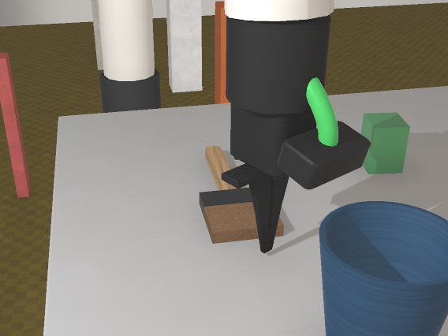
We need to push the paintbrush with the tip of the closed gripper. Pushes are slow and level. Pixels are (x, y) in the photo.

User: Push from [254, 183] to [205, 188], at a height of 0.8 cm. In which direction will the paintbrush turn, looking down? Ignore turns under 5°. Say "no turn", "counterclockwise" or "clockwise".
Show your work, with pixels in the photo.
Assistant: In the photo, it goes mostly left.
The center of mass is at [232, 198].
The push's line passes above the center of mass.
Pushing left, above the center of mass, turns it counterclockwise.
Answer: counterclockwise
